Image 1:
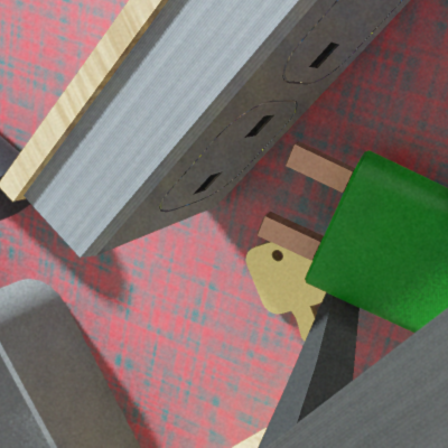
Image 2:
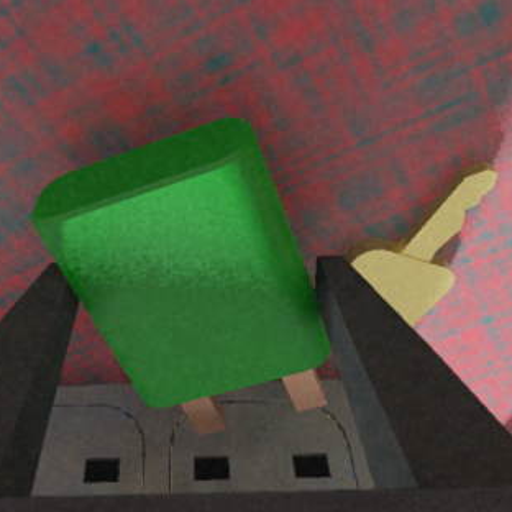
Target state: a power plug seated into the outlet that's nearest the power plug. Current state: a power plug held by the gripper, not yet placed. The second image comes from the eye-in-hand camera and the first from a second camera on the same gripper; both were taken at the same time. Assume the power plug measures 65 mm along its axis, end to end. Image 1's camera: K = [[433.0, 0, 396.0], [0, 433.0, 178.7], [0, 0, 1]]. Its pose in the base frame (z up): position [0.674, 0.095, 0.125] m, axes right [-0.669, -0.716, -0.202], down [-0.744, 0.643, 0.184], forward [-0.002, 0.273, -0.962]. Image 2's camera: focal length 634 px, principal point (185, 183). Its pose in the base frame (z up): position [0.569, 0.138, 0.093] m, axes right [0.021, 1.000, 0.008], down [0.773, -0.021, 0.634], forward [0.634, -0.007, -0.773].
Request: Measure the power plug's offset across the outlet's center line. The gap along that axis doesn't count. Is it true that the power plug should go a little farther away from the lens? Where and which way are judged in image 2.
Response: No
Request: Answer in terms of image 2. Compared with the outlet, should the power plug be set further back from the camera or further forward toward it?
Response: Further forward
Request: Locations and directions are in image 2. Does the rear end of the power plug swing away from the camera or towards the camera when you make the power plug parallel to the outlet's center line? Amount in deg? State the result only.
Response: 5.2° towards
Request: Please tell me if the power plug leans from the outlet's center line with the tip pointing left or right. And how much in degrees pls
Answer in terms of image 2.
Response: 21.6° right
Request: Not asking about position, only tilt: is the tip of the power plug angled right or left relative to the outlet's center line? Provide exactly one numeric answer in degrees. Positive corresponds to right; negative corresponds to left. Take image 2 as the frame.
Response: +21.6
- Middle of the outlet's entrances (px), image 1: (233, 155)
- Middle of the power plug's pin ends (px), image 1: (276, 188)
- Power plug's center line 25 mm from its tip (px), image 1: (360, 228)
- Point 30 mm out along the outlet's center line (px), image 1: (311, 241)
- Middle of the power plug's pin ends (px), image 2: (261, 414)
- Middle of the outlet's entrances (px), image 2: (261, 466)
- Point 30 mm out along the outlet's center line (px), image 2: (268, 389)
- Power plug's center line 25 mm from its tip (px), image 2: (220, 333)
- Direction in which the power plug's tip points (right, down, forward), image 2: [0.37, 0.80, 0.47]
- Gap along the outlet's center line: 13.0 mm
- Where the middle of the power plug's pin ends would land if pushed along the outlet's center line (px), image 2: (259, 445)
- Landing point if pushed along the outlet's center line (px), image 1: (243, 152)
